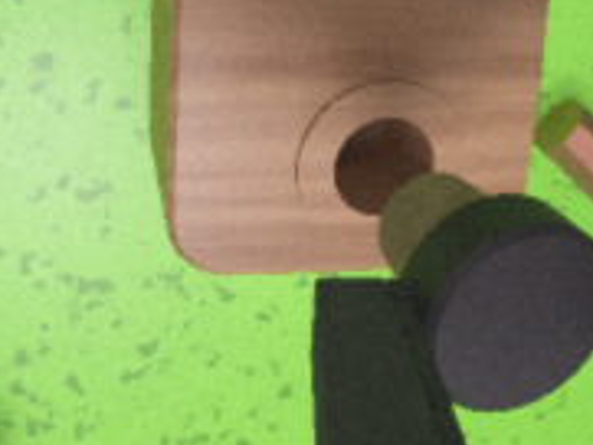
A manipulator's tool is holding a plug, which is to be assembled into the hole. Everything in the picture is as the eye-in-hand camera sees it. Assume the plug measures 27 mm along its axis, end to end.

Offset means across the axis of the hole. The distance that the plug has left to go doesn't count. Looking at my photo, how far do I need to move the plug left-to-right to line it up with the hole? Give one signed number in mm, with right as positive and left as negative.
+2.9 mm

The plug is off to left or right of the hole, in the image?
Left

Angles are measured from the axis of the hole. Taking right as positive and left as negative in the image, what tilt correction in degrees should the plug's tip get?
2.5°

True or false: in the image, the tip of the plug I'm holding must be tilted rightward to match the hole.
True

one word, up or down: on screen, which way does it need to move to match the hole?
down
